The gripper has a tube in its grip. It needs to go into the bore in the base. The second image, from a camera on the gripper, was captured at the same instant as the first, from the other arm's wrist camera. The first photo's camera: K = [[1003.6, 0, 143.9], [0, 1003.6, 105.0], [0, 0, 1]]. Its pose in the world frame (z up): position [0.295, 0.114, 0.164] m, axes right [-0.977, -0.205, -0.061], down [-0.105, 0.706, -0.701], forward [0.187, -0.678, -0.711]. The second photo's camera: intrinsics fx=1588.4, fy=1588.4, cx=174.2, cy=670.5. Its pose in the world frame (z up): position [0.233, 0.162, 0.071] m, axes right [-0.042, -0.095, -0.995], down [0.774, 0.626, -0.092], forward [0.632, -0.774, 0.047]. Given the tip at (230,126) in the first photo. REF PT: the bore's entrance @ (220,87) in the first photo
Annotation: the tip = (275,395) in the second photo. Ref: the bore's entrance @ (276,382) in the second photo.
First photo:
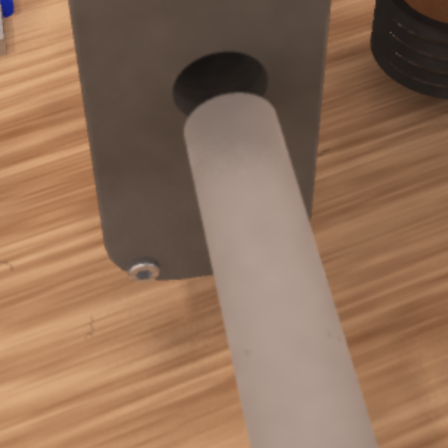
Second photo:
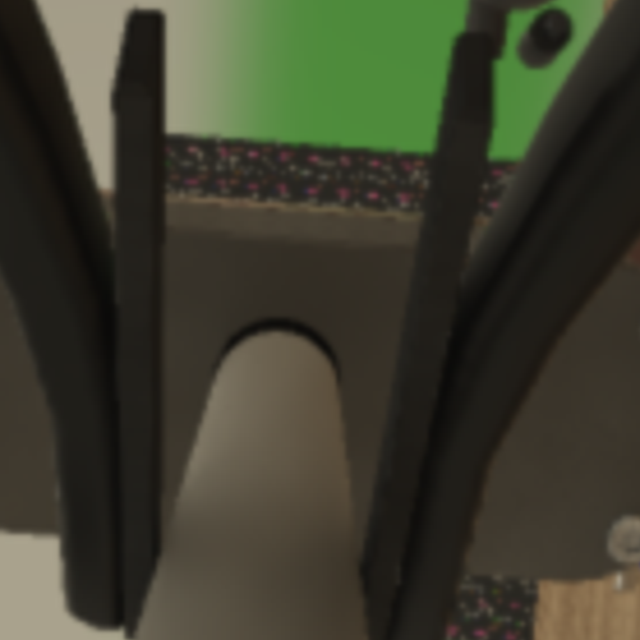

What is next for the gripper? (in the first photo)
It's lined up and straight, so push it straight in.
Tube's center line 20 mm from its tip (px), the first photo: (263,254)
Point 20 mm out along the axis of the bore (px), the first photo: (250,205)
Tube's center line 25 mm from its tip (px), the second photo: (270,450)
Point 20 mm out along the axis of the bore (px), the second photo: (273,421)
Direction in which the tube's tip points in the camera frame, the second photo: [0.08, -0.34, 0.94]
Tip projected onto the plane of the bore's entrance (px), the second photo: (276,382)
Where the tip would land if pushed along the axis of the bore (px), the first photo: (220,87)
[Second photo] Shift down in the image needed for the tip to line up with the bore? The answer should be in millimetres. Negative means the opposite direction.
0.0
